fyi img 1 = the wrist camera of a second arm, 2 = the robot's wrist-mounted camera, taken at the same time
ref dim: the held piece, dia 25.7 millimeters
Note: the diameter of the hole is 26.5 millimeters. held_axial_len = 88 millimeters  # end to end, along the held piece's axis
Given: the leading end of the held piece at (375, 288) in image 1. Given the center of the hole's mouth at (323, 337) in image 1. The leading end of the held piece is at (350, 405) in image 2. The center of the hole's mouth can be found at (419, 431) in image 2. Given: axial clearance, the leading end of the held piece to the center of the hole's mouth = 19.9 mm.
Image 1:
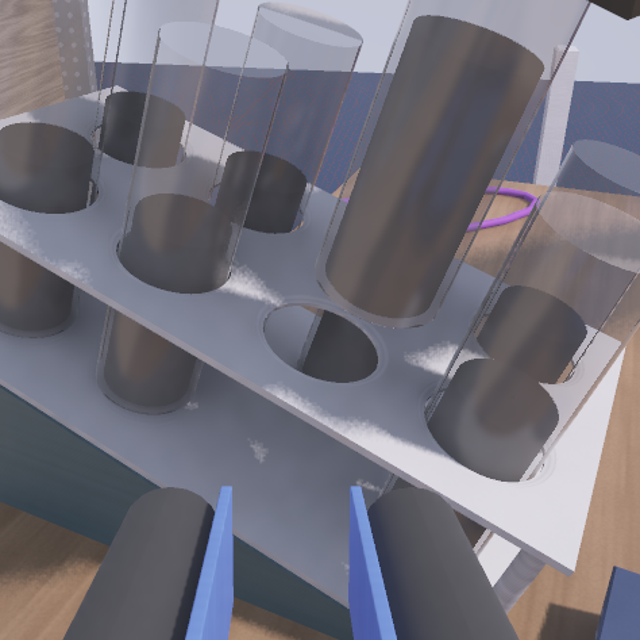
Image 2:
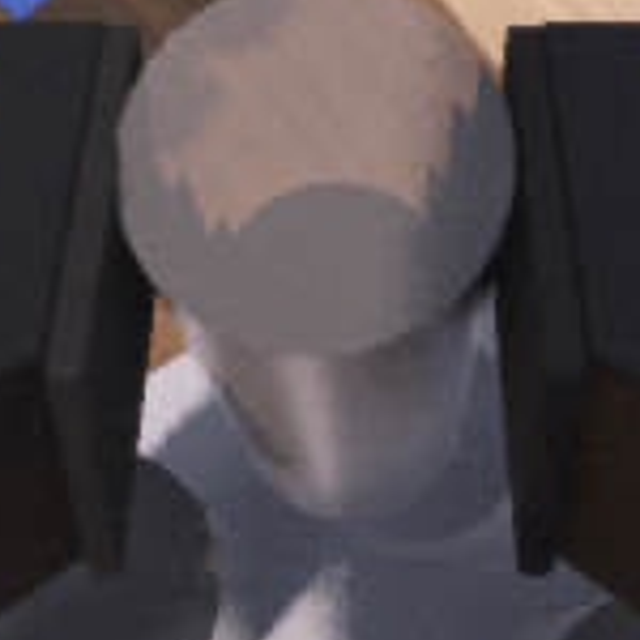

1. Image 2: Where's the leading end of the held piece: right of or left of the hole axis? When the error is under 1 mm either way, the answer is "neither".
Left

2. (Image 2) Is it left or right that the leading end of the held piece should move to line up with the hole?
Right

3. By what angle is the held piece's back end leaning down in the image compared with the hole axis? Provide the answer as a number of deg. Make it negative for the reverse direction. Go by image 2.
-2

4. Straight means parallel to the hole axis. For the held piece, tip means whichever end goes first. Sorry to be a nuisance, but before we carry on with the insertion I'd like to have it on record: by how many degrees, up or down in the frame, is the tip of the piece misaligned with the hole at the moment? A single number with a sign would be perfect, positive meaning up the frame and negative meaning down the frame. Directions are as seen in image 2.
-2°

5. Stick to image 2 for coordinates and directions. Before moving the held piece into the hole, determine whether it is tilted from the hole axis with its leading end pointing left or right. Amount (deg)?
1° right
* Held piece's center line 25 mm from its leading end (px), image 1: (422, 177)
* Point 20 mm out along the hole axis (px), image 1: (353, 262)
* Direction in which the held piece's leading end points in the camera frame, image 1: [-0.26, 0.76, 0.60]
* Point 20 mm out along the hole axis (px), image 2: (425, 408)
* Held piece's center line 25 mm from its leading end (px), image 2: (343, 360)
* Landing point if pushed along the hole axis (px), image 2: (351, 429)
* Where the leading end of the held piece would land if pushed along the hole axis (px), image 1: (343, 364)
